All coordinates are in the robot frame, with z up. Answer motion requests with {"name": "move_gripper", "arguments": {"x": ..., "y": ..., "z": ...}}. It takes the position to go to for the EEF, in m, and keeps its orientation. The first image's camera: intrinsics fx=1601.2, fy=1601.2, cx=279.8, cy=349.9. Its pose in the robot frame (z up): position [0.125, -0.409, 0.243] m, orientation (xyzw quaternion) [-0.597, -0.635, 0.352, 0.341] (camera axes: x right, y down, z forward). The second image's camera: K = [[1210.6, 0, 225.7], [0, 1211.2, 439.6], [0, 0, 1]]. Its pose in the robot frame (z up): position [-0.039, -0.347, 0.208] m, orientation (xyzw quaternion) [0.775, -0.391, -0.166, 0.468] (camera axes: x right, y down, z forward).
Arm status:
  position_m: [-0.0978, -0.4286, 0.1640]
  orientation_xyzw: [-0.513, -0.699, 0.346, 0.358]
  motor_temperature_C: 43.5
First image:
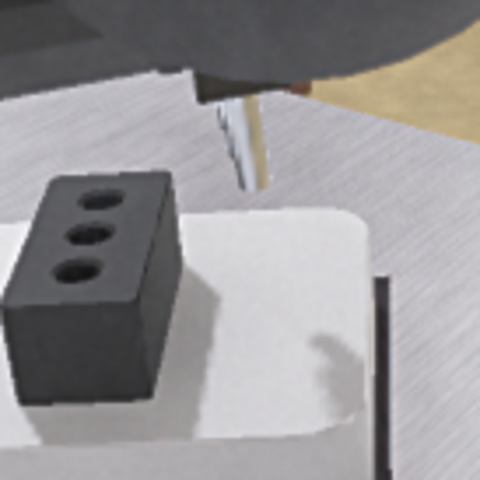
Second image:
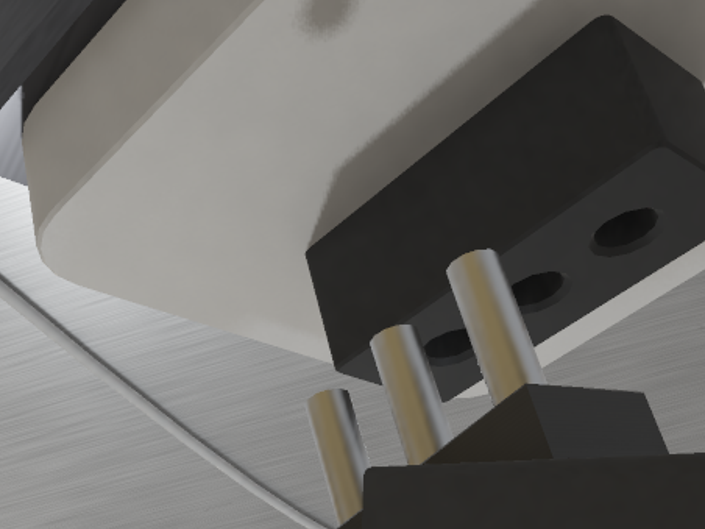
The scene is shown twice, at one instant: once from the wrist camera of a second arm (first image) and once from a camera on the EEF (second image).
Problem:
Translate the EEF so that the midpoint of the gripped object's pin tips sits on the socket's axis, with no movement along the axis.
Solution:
{"name": "move_gripper", "arguments": {"x": -0.0950, "y": -0.4531, "z": 0.1616}}
